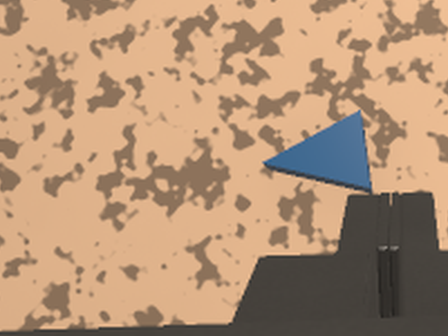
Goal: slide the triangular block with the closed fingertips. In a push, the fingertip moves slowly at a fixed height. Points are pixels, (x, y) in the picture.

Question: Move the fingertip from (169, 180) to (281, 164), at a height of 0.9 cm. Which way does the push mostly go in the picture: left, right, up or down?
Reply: right

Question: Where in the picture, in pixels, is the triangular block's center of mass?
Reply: (333, 157)

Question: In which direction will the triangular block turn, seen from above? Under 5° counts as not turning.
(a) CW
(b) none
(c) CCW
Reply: b
